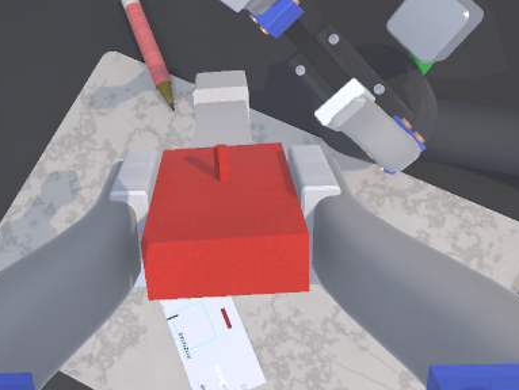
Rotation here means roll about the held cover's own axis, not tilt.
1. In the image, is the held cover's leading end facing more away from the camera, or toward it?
away
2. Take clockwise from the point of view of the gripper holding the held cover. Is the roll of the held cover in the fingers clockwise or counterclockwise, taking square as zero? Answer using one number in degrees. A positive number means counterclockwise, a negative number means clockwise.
2
